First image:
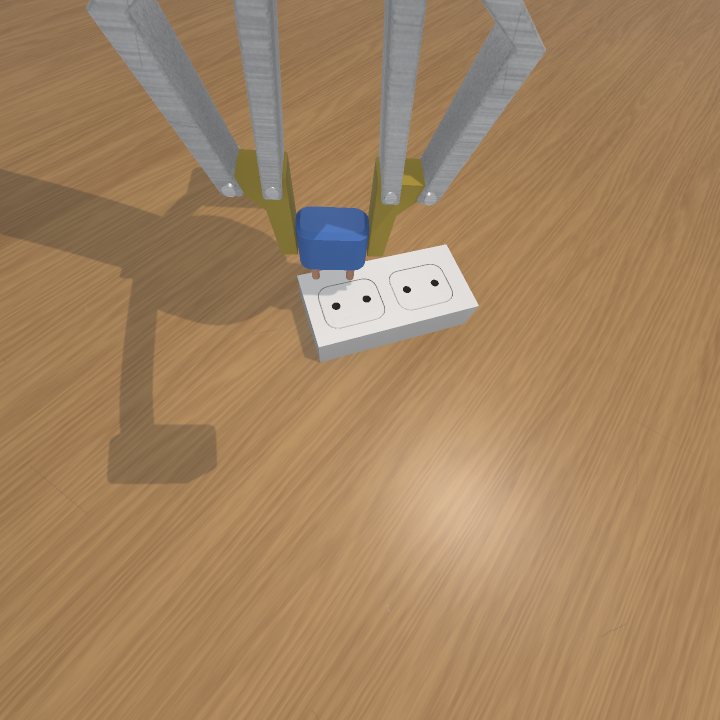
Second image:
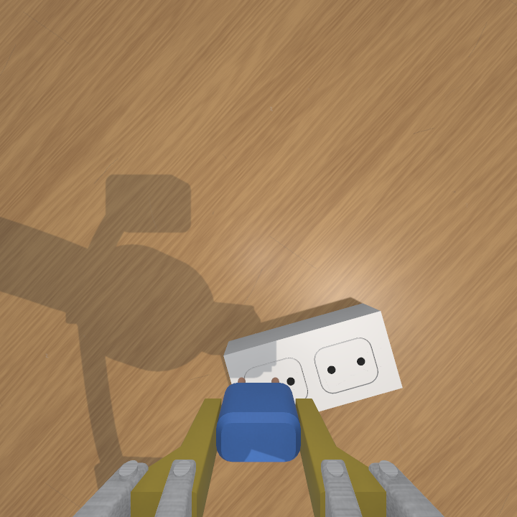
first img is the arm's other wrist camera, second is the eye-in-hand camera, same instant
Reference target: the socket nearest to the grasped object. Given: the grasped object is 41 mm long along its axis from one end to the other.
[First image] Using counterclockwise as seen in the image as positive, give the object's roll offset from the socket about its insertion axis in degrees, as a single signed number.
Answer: -16

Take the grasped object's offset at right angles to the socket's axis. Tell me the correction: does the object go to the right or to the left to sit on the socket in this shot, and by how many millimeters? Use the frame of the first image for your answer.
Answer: To the right, 11.3 millimeters

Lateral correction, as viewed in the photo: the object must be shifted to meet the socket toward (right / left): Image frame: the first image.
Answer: Right

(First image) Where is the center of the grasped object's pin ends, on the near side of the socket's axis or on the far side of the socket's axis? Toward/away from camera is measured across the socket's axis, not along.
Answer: far side

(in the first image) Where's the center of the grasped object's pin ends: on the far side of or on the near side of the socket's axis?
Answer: far side
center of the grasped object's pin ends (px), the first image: (333, 277)
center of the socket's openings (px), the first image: (351, 302)
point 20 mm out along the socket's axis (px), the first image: (353, 281)
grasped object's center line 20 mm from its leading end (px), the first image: (332, 252)
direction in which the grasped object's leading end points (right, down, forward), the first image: [-0.08, 0.37, 0.93]
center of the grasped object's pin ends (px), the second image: (258, 380)
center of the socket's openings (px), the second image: (276, 385)
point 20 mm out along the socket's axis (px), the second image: (279, 408)
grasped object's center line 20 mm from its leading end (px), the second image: (258, 404)
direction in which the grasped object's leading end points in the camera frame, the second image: [0.00, 0.00, 1.00]
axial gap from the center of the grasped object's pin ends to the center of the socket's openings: 11.1 mm
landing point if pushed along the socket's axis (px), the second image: (258, 370)
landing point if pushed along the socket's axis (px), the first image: (333, 288)
